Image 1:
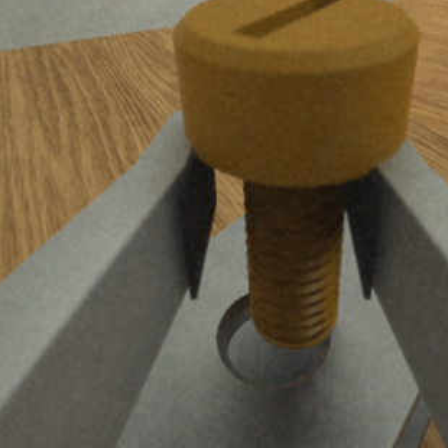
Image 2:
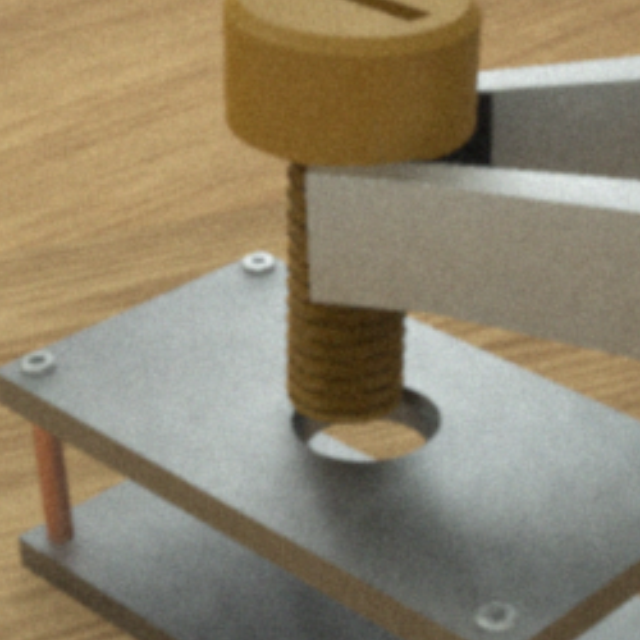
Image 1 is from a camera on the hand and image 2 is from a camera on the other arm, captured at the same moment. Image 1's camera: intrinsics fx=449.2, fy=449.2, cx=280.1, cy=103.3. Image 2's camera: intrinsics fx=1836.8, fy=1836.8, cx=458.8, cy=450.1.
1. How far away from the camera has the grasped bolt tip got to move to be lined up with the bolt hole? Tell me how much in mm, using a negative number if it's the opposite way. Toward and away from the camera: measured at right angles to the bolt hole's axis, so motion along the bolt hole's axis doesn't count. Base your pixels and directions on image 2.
-5.1
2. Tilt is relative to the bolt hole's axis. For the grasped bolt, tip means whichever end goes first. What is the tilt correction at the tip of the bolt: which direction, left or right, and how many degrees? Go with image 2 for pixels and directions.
Right, 2°
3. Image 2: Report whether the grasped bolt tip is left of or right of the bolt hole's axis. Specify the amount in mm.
left, 3.5 mm
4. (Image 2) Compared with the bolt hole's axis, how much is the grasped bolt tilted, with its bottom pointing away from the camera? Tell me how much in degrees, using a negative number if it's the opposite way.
+1
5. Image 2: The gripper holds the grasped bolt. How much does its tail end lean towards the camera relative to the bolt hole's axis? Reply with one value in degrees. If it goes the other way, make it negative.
+1
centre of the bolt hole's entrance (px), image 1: (273, 332)
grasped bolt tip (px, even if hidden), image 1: (293, 311)
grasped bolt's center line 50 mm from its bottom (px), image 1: (294, 118)
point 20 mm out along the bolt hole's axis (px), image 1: (272, 263)
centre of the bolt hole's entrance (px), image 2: (366, 419)
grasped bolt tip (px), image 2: (344, 395)
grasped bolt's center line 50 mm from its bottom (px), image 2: (350, 115)
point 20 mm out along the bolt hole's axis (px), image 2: (364, 312)
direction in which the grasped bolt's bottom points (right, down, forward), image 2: [-0.05, 0.83, 0.55]
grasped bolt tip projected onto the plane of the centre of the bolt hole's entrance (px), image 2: (344, 403)
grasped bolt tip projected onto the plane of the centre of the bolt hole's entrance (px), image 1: (293, 316)
